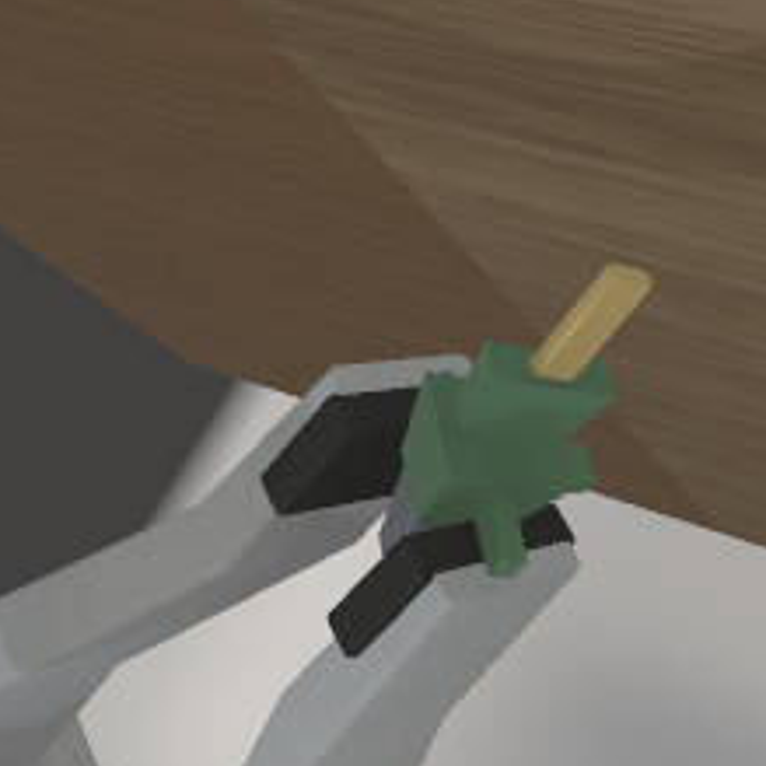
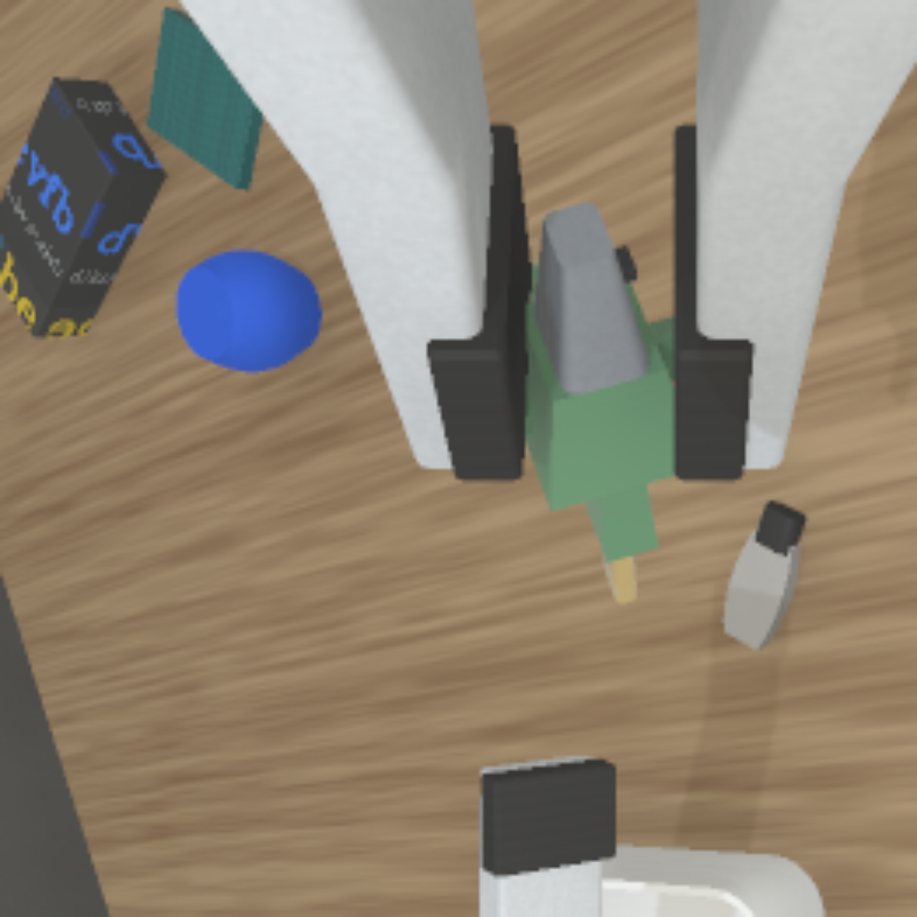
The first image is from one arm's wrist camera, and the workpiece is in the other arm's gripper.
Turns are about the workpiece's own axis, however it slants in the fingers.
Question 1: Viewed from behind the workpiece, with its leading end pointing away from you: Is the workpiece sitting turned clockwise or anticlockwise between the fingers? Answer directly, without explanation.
Anticlockwise

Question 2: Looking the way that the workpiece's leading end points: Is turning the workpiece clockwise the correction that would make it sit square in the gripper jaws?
Yes

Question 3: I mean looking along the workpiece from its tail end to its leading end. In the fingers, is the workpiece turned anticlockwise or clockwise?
Anticlockwise
